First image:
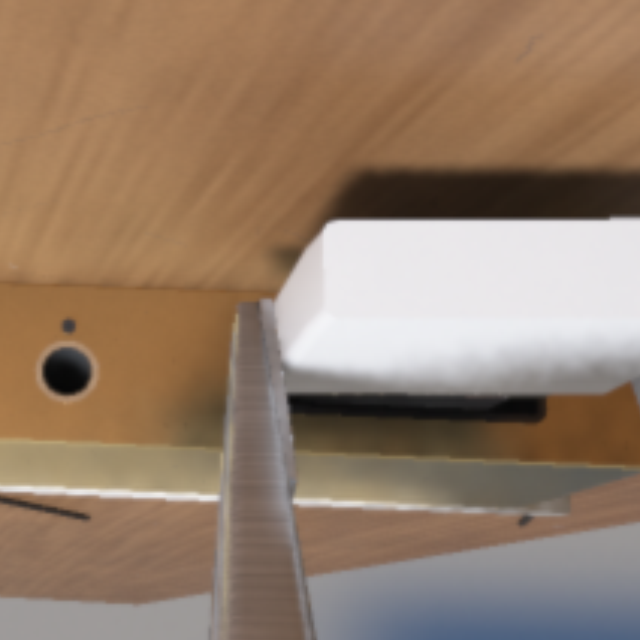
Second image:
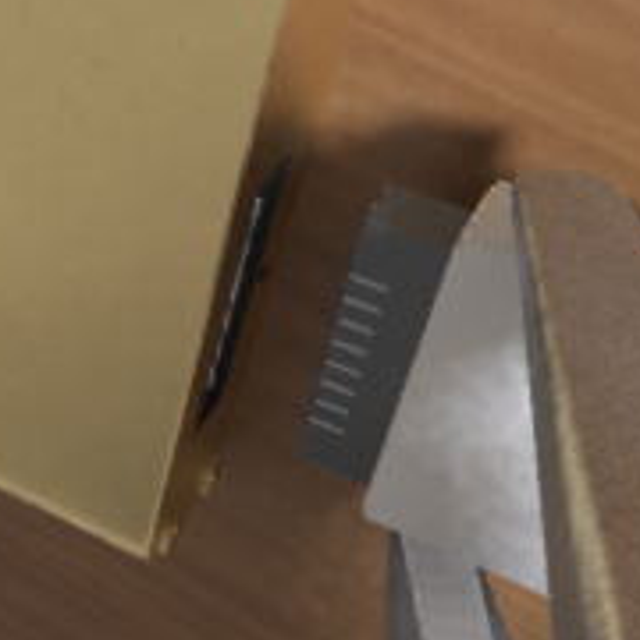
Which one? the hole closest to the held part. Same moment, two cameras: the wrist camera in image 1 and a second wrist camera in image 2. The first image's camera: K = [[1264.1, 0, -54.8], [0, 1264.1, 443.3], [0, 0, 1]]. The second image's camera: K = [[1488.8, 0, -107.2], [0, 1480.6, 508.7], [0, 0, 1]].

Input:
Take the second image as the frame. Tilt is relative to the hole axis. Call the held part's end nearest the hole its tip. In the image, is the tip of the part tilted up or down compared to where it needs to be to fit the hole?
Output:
down
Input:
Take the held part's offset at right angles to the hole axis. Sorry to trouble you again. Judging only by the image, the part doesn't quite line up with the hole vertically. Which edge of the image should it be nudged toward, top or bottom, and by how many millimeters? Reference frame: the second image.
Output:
Bottom, 1.9 mm
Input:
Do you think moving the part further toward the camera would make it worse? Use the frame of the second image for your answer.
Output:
Yes
